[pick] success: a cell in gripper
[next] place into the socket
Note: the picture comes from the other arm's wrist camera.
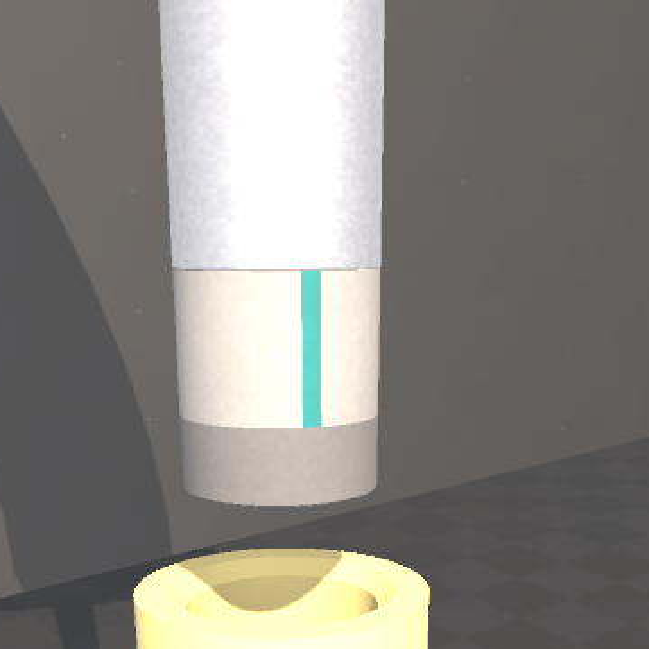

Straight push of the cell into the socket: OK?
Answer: Yes. It's lined up and straight, so slide it straight in.
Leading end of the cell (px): (280, 487)
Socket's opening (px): (282, 587)
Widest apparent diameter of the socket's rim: 193 px
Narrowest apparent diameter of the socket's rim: 59 px
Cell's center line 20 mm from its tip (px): (276, 263)
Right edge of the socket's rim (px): (378, 586)
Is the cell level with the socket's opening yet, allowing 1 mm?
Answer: No
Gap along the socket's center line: 10.0 mm
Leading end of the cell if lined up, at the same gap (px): (280, 487)
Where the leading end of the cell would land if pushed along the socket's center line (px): (282, 587)
